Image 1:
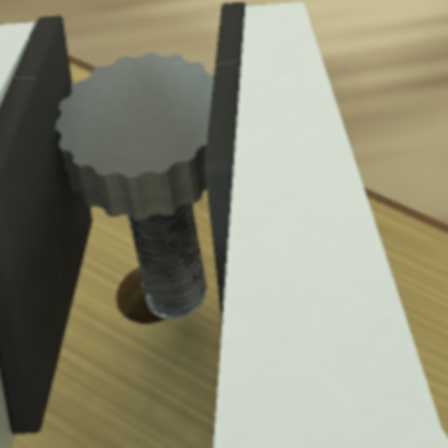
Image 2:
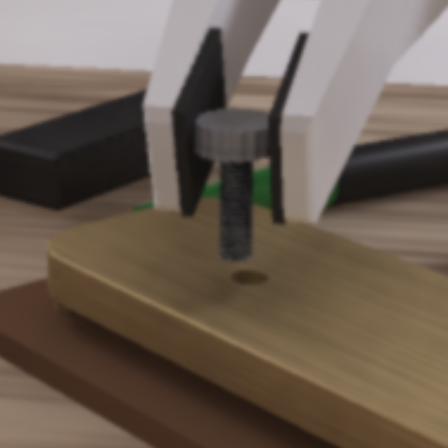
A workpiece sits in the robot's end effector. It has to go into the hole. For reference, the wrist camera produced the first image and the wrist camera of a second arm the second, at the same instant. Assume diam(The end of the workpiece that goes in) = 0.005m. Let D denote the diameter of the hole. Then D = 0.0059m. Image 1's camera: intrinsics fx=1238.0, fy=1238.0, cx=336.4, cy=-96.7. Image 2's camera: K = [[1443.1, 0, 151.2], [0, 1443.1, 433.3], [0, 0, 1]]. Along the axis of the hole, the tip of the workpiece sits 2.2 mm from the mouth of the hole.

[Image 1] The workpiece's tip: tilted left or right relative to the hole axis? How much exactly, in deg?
left, 1°
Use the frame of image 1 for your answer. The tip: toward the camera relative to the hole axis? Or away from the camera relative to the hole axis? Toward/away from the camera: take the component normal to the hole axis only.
toward
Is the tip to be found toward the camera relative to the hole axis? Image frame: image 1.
yes
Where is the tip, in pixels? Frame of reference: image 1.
(176, 294)
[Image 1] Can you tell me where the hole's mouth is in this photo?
(151, 292)
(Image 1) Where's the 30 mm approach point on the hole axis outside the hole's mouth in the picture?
(83, 26)
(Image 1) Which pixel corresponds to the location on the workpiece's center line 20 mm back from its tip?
(142, 117)
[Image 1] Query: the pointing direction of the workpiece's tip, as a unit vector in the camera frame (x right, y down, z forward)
[0.04, 0.81, 0.59]
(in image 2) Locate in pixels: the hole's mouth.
(248, 277)
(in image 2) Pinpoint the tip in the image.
(235, 257)
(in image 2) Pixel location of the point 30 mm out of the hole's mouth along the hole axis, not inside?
(256, 72)
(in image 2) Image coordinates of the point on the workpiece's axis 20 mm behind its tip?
(237, 124)
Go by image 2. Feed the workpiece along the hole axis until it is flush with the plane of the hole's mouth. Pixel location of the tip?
(235, 271)
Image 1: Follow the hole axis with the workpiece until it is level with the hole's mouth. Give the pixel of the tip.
(180, 310)
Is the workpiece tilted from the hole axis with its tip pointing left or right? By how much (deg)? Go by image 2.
right, 1°
